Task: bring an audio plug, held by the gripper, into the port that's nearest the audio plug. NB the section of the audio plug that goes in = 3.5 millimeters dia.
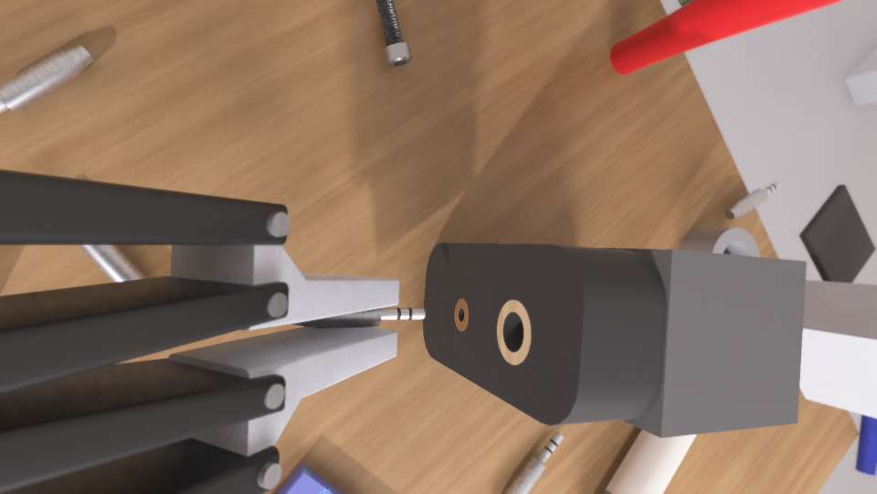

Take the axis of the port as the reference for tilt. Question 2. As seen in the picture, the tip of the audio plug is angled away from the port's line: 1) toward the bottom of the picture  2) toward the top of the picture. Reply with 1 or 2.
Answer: 2

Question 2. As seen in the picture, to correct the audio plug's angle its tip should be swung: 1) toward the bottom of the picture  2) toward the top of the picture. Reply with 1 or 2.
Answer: 1

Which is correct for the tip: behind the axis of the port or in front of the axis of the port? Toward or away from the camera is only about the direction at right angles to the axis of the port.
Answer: Behind

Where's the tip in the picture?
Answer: (424,313)

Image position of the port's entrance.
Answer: (461,315)

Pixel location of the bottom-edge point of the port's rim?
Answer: (461,321)

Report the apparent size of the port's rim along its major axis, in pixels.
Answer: 13 px

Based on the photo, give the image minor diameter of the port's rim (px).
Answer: 6 px

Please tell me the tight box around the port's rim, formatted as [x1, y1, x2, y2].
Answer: [458, 308, 464, 321]

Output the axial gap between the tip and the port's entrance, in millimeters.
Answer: 11 mm

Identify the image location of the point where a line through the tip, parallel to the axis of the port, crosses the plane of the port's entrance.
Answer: (458,314)

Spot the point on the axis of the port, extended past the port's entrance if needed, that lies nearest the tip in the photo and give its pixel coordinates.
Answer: (427,314)
